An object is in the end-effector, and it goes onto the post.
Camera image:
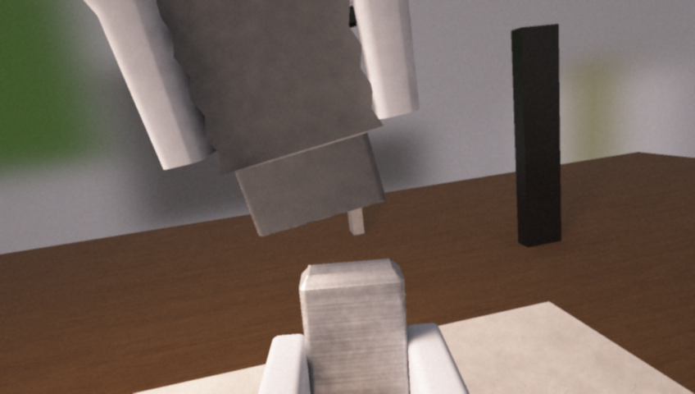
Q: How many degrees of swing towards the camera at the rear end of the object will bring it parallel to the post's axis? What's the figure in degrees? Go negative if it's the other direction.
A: -4
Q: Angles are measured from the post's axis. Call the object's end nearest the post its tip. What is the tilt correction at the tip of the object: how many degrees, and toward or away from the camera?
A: 4° toward the camera
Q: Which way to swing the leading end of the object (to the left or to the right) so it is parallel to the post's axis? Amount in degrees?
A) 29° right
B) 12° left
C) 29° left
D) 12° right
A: B
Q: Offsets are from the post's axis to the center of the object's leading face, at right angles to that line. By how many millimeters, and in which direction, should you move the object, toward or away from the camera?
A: 4.4 mm toward the camera
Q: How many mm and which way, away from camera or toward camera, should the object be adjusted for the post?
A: 4.4 mm toward the camera.
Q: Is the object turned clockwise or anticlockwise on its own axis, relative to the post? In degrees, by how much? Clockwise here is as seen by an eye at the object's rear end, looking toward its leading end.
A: Clockwise, 1°
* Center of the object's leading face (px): (323, 207)
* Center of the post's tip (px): (350, 266)
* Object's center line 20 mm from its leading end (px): (290, 108)
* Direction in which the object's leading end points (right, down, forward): [0.29, 0.92, 0.28]
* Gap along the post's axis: 11.0 mm
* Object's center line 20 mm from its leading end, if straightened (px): (313, 103)
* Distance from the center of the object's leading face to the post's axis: 6.1 mm
